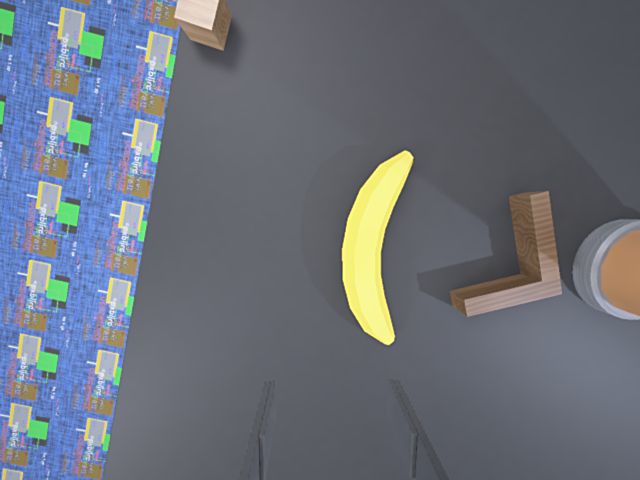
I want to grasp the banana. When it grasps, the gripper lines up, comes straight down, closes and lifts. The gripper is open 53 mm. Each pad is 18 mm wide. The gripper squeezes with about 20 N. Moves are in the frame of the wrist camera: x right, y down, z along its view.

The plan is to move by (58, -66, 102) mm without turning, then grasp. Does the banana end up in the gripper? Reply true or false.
false
